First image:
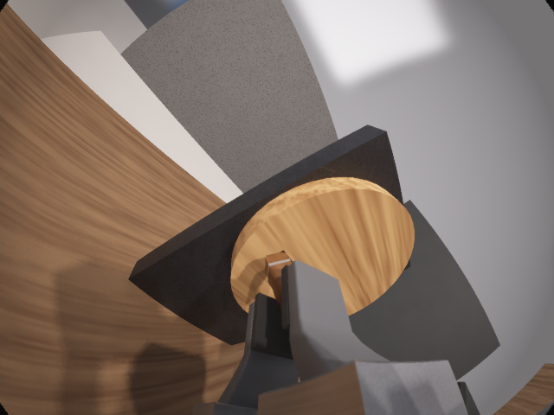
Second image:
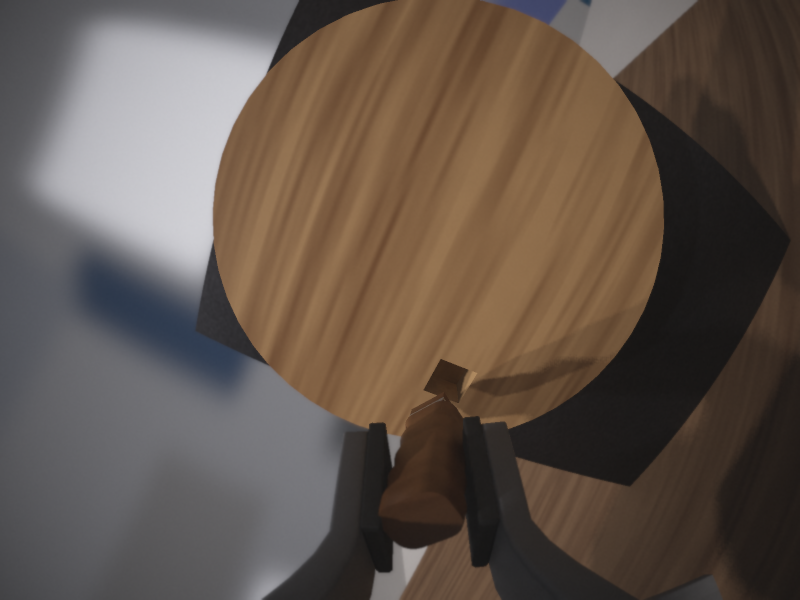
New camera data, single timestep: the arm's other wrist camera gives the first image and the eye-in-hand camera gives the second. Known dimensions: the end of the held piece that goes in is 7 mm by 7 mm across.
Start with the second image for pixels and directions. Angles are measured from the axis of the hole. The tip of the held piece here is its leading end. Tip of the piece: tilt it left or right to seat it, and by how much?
Left by 4.0°
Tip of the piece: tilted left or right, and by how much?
Right by 4.0°
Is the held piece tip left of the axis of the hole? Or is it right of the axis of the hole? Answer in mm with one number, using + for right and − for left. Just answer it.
-2.6
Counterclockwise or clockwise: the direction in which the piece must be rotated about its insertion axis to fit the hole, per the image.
counterclockwise
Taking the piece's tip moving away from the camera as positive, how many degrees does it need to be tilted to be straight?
-13.4°
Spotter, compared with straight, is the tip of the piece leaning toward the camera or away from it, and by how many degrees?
Away from the camera, 13.4°
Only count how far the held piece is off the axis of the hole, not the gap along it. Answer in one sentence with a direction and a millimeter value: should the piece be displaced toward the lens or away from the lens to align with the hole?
It should be displaced 4.4 mm toward the lens.
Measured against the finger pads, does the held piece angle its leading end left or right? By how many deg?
6.9° right
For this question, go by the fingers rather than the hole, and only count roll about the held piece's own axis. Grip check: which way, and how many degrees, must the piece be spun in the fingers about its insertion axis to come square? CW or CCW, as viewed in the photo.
CW 28.8°
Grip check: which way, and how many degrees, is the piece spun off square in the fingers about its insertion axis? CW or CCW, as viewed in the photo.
CCW 28.8°
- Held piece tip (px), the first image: (273, 259)
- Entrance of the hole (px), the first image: (279, 261)
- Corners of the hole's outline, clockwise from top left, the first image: (264, 259), (283, 249), (293, 262), (275, 271)
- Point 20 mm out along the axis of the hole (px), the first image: (288, 307)
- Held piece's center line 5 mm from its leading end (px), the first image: (278, 269)
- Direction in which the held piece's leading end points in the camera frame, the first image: [-0.36, -0.52, 0.78]
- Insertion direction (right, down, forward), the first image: [-0.13, -0.50, 0.86]
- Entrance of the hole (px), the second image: (450, 381)
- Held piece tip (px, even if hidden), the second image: (438, 411)
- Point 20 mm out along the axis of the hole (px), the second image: (456, 454)
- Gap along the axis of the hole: 3.3 mm
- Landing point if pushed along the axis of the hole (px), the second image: (437, 401)
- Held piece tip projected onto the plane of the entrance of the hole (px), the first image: (272, 252)
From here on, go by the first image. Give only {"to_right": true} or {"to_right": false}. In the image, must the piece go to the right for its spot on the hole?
{"to_right": true}
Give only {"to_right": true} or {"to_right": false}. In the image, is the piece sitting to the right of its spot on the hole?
{"to_right": false}
